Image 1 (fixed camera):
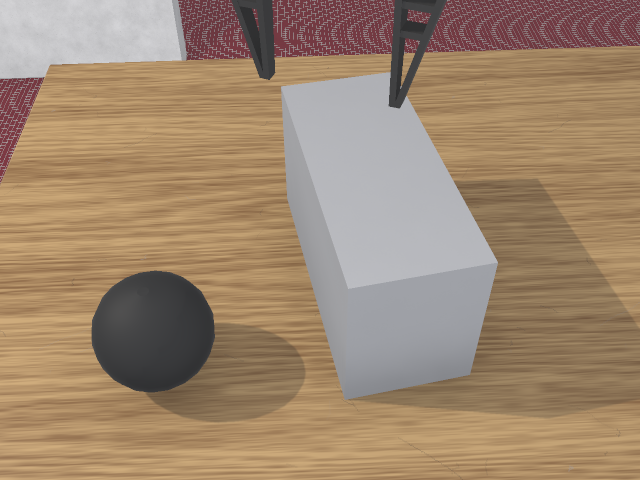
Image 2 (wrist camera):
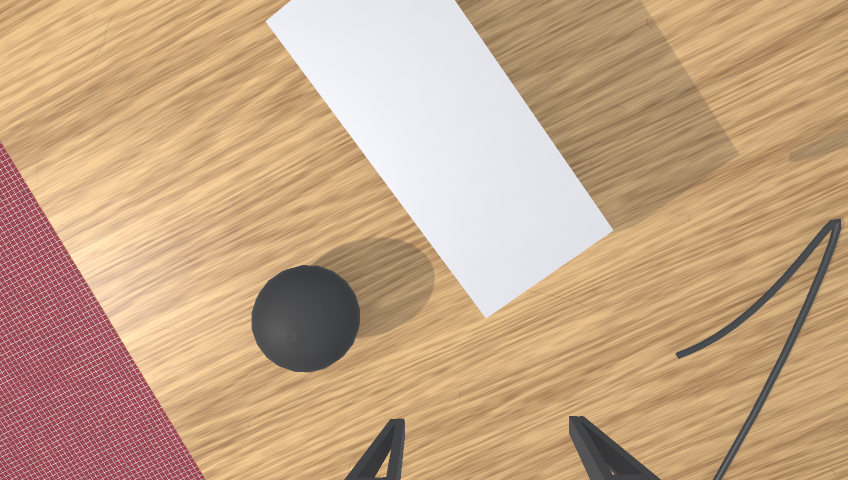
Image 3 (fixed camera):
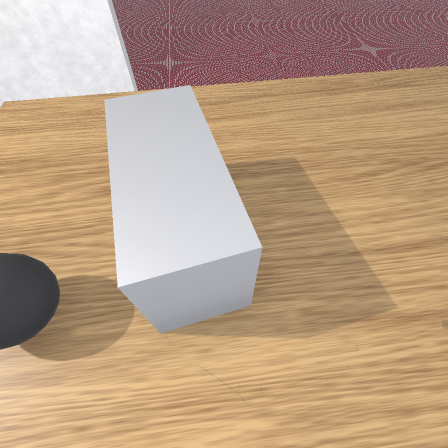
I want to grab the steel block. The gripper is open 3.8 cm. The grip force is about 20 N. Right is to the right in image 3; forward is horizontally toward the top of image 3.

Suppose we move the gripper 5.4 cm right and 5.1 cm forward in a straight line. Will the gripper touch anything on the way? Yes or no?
No
